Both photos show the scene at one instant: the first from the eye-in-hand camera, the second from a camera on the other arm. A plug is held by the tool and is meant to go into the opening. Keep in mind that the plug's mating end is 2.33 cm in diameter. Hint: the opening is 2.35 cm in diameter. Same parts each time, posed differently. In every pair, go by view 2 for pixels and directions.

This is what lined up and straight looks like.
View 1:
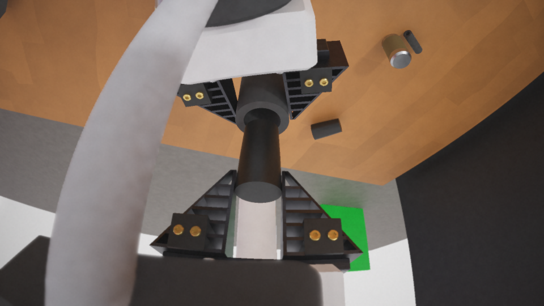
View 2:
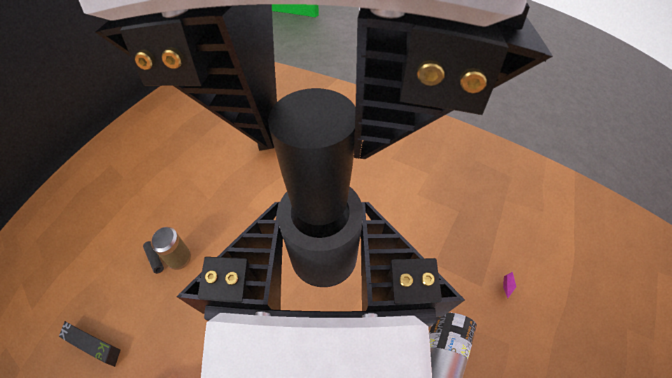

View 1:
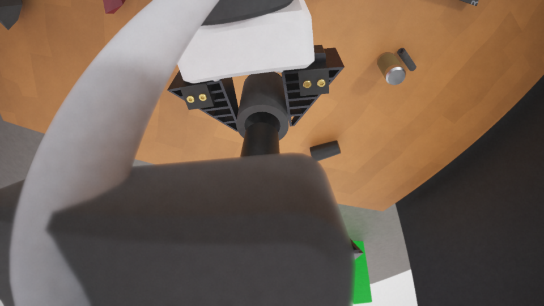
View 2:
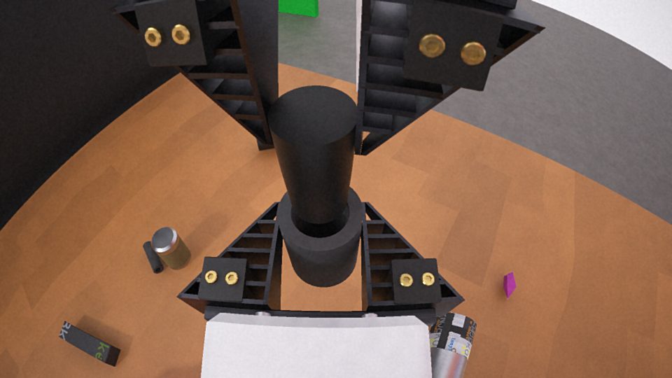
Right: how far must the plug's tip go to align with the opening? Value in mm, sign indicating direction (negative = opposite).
-0.1
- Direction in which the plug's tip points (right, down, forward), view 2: [0.00, 0.57, 0.82]

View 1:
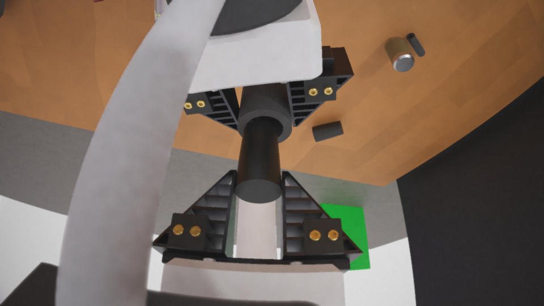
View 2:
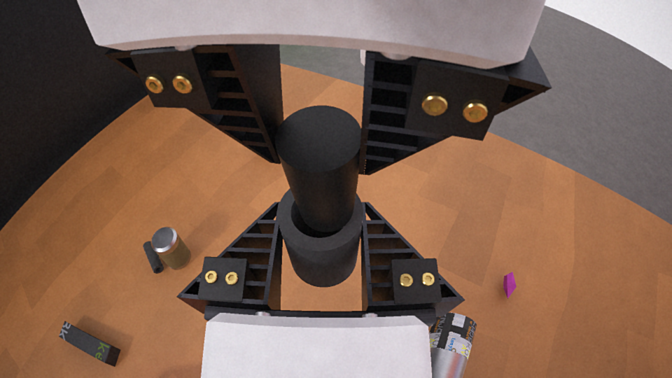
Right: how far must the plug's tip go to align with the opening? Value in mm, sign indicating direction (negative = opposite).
-2.8
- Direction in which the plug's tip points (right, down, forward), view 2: [0.03, 0.52, 0.86]

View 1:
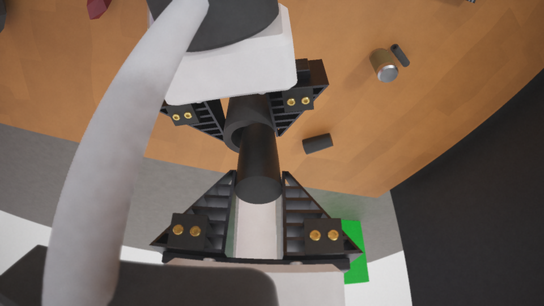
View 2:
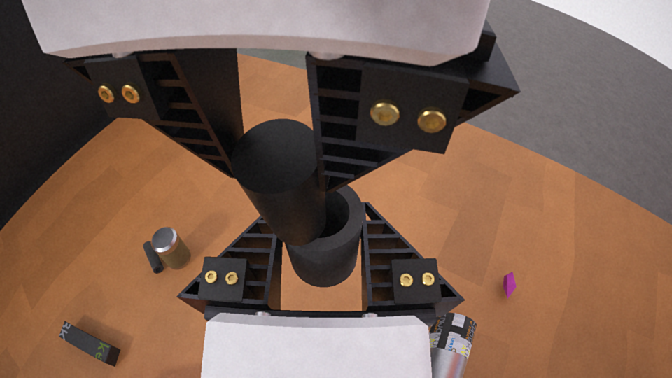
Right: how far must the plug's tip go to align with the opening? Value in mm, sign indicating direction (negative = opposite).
8.7
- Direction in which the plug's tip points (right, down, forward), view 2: [0.05, 0.49, 0.87]

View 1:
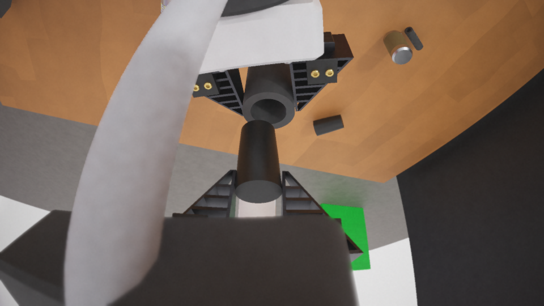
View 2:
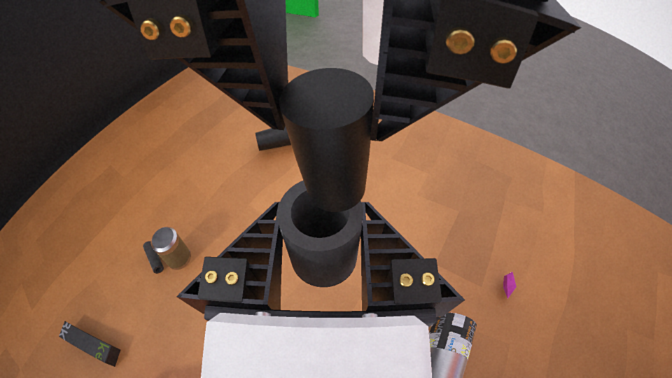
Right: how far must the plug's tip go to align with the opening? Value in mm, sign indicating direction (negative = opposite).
-6.5
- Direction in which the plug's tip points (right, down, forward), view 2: [0.06, 0.55, 0.84]

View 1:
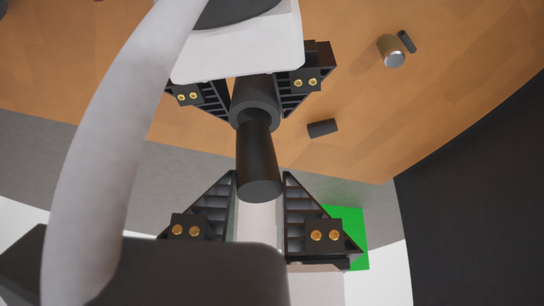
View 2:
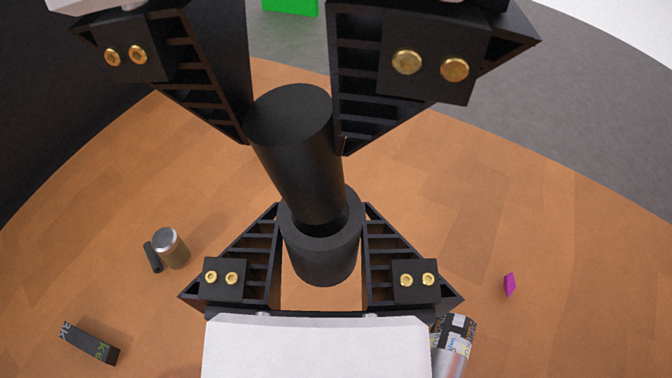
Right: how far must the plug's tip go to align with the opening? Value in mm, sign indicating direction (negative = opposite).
0.5
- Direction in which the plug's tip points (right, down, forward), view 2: [0.15, 0.56, 0.82]
